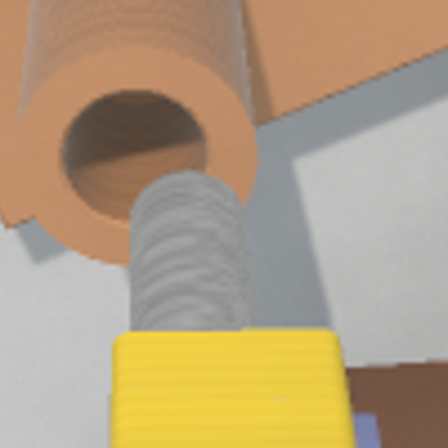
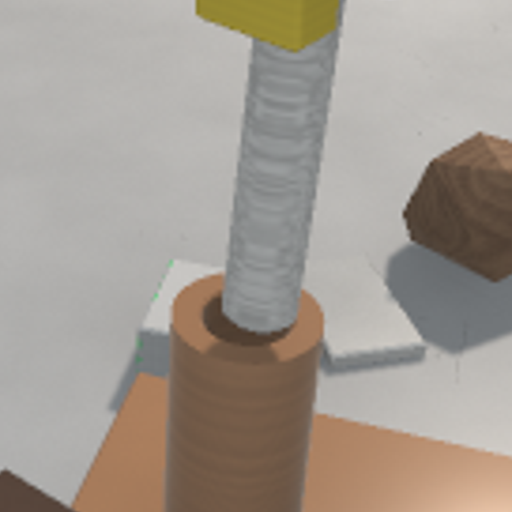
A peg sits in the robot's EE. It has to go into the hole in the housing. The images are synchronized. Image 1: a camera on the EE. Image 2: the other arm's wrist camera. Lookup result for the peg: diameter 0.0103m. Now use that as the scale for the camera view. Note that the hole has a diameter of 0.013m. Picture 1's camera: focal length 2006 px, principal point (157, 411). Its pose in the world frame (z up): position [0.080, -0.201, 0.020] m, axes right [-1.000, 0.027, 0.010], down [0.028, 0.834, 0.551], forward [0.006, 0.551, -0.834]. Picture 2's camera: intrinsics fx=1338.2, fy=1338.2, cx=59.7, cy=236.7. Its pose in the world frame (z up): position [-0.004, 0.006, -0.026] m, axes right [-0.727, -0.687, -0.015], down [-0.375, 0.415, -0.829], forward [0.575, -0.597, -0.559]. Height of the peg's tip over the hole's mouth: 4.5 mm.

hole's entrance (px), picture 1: (135, 160)
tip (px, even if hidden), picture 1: (187, 220)
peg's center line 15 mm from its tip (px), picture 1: (191, 295)
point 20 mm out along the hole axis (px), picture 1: (136, 270)
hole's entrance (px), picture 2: (247, 315)
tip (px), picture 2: (258, 315)
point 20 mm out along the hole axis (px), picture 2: (256, 196)
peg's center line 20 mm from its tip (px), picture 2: (275, 187)
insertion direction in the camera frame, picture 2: [0.01, 0.83, 0.56]
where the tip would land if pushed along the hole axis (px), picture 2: (256, 341)
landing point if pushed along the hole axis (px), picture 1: (186, 197)
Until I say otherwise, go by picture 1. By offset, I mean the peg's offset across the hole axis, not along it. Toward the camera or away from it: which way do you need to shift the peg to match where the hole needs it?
Toward
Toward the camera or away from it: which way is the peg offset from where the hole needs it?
Away
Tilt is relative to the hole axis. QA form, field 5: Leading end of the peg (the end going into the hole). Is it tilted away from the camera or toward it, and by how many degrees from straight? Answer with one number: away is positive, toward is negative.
4°
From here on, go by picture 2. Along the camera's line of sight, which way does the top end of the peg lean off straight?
Away from the camera
